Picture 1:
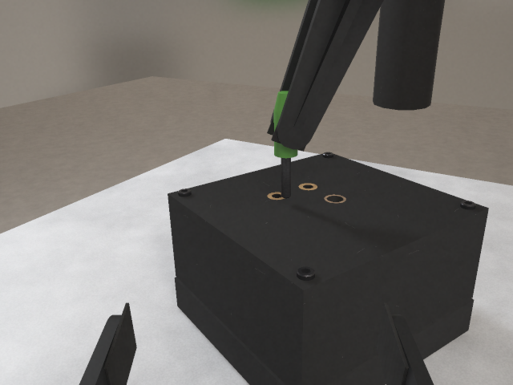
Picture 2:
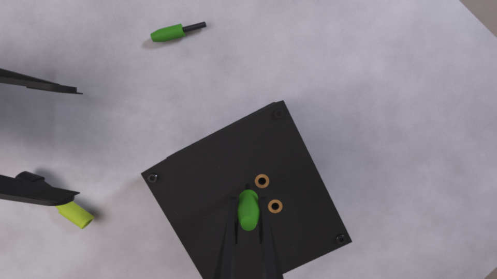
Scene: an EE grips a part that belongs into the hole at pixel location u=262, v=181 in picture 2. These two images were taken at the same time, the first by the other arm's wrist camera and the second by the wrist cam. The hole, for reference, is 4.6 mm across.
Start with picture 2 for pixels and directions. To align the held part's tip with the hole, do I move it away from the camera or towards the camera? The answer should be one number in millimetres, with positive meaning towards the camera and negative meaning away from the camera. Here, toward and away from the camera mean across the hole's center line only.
1.5
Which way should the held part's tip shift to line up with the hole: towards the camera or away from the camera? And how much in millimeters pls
1.5 mm towards
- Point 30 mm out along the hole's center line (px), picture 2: [266, 202]
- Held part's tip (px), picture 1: [286, 197]
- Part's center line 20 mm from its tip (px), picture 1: [286, 149]
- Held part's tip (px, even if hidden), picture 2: [248, 186]
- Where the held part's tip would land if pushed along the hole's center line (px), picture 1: [285, 203]
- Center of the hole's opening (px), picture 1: [277, 196]
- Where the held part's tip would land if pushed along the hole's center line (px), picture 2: [248, 184]
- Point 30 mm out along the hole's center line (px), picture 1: [276, 126]
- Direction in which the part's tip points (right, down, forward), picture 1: [0.02, 0.92, 0.38]
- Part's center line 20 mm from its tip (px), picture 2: [248, 200]
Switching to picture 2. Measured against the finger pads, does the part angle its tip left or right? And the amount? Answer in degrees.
0°
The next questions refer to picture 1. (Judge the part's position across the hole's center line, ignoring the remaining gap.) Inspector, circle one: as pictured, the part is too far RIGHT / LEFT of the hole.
Right
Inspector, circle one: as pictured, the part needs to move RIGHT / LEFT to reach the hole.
Left
